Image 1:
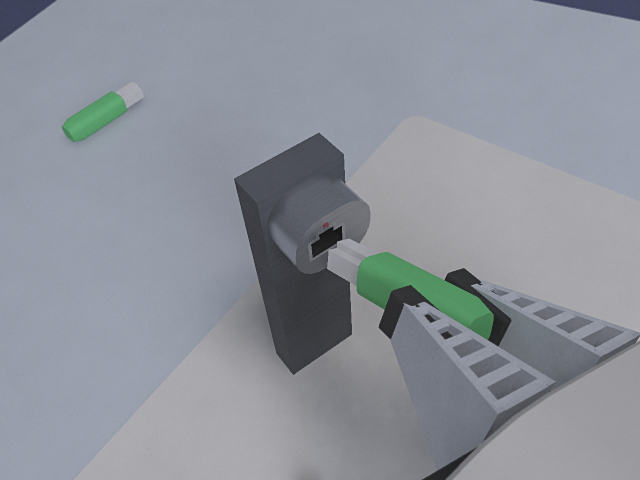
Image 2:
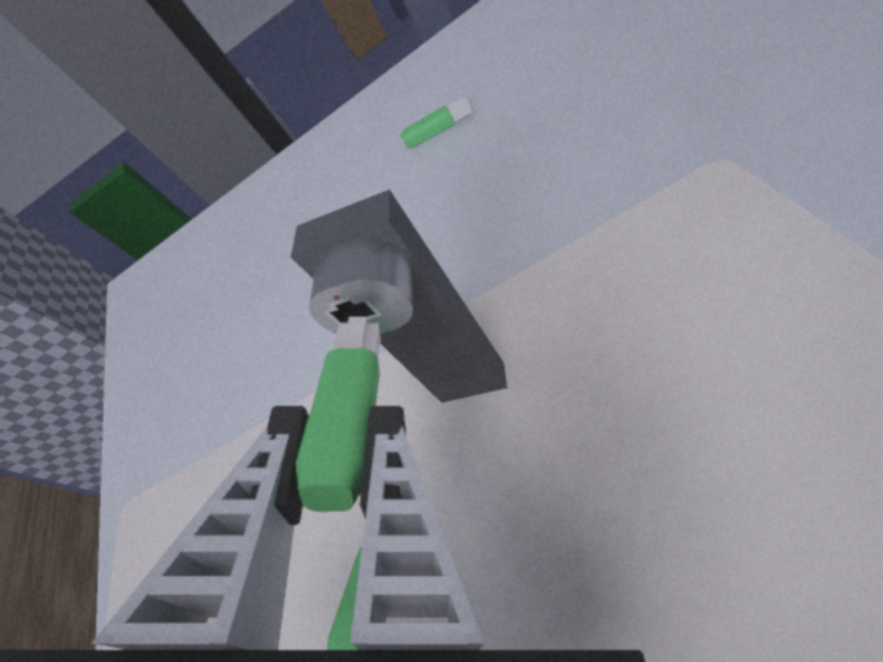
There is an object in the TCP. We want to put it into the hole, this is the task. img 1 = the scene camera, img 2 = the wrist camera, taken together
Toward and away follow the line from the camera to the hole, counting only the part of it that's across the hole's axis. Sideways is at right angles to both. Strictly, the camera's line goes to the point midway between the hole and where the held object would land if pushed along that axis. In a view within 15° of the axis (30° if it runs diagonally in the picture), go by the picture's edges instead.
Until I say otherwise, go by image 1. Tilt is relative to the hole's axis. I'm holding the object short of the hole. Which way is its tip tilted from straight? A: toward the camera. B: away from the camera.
B
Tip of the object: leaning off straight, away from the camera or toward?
Away
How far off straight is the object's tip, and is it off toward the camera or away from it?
14°, away from the camera
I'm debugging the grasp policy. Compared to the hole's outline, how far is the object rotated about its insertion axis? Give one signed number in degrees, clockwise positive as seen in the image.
24°
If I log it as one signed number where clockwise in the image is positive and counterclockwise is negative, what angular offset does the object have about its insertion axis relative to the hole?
24°
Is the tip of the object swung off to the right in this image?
No.
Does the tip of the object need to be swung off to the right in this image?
Yes.
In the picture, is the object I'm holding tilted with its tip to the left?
Yes
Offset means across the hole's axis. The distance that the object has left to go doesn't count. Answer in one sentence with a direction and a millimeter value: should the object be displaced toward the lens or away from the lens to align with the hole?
It should be displaced 3 mm toward the lens.
